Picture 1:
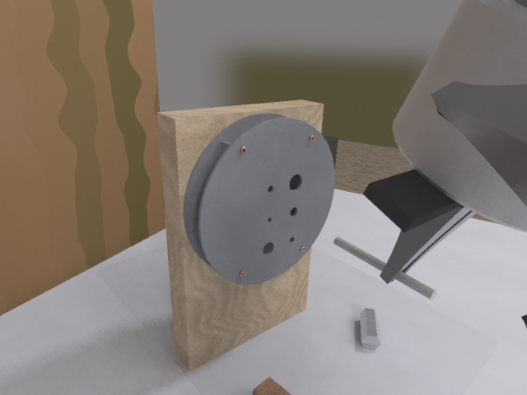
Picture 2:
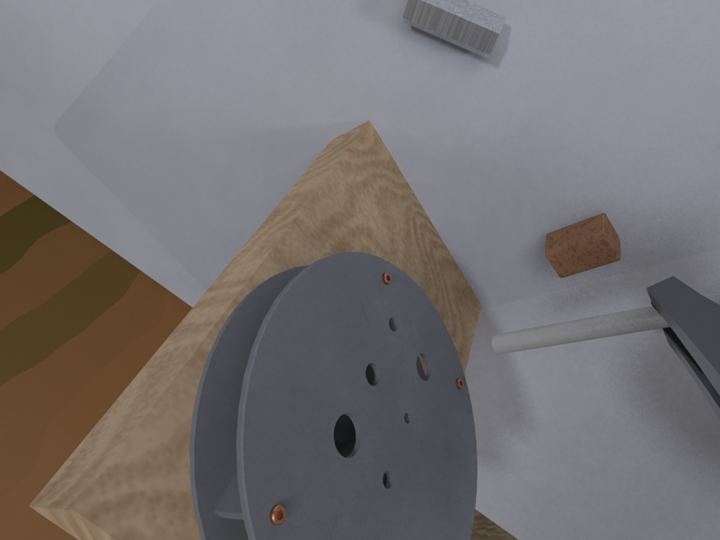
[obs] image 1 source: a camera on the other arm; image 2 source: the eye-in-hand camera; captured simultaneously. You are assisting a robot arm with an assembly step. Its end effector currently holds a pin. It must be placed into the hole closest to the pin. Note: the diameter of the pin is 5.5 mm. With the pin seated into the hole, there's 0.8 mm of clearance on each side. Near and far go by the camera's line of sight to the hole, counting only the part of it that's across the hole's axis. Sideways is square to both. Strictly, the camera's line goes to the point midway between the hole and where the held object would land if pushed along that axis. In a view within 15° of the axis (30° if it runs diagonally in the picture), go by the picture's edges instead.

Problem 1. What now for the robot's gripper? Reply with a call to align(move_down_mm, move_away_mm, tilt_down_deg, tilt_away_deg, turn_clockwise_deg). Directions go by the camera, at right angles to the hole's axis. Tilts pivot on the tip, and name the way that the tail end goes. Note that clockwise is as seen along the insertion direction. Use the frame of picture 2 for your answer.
align(3.3, -3.5, 1, -2, 0)
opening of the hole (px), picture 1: (293, 212)
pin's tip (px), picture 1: (336, 240)
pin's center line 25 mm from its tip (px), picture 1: (368, 258)
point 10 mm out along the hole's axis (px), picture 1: (303, 216)
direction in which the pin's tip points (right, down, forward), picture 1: [-0.61, -0.34, 0.71]
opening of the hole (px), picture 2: (372, 374)
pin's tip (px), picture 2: (495, 344)
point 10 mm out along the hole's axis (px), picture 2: (398, 370)
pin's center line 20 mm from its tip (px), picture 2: (570, 331)
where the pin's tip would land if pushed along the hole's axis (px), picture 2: (377, 363)
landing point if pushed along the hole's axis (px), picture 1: (293, 218)

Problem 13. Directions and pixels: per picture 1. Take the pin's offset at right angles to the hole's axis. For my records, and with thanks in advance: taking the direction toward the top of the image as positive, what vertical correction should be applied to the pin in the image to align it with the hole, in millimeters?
+4.1 mm

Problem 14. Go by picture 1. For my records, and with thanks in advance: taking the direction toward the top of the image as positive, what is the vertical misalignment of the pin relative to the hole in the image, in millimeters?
-4.1 mm
